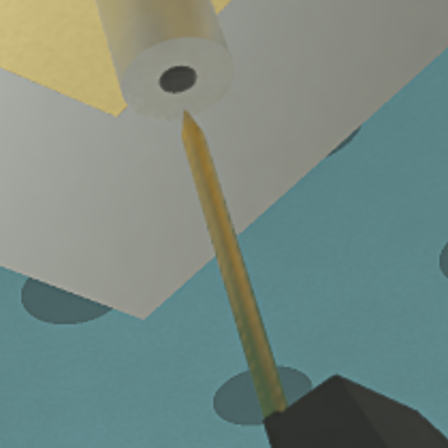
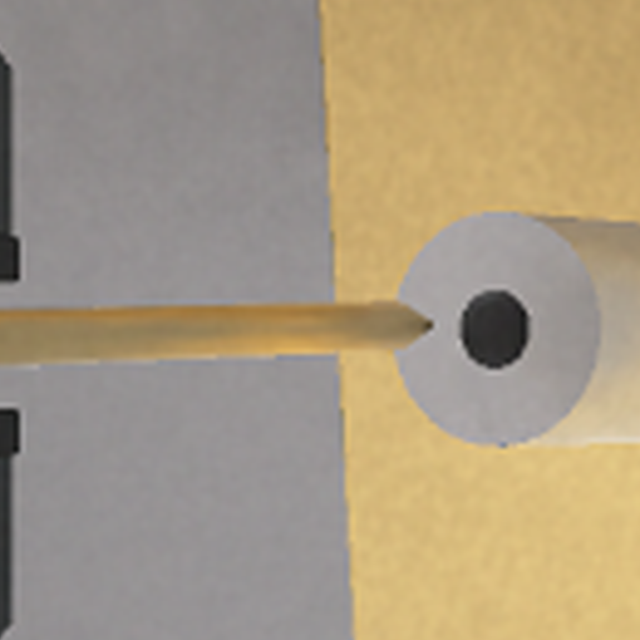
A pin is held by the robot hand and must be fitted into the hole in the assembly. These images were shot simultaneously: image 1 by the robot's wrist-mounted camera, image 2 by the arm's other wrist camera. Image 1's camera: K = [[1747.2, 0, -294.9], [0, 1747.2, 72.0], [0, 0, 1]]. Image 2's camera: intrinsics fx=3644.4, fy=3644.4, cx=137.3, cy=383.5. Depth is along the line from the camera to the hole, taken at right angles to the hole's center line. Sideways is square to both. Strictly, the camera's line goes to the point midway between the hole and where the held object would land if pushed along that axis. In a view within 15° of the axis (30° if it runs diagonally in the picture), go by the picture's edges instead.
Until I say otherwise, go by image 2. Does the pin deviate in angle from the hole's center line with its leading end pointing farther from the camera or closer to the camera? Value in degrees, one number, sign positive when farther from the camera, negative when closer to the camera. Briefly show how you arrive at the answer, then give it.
If it were straight, the pin would be seen about 29° from end-on
It's seen about 28° from end-on
Its back end leans 29 - 28 = 1° closer to the camera, so its leading end points farther from the camera
Answer: 1
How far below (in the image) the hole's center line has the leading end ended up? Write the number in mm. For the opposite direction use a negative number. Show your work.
Leading end at (431, 324), hole at (494, 329)
Gap along the axis ≈ 4.4 mm
Pushed straight in, it lands at (482, 326)
Its miss has a component of 2.7 px up in the image
Scale that way ≈ 24.05 px/mm
Offset = 2.7 / 24.05 = 0.1 mm
Answer: -0.1
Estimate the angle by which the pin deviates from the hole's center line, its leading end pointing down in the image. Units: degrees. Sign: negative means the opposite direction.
-2
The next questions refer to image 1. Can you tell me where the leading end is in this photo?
(185, 111)
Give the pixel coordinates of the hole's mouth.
(177, 79)
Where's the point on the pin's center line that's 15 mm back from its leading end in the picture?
(226, 248)
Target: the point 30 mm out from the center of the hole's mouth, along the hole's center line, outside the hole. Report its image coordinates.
(267, 355)
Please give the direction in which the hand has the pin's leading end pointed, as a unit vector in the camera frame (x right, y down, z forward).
[-0.02, -0.70, 0.71]
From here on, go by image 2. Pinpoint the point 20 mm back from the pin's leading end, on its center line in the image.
(167, 332)
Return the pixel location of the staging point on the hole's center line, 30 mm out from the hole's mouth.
(84, 318)
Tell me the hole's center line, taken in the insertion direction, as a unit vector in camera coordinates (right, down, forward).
[0.56, 0.00, 0.83]
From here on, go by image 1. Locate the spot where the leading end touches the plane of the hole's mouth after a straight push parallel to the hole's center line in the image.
(174, 76)
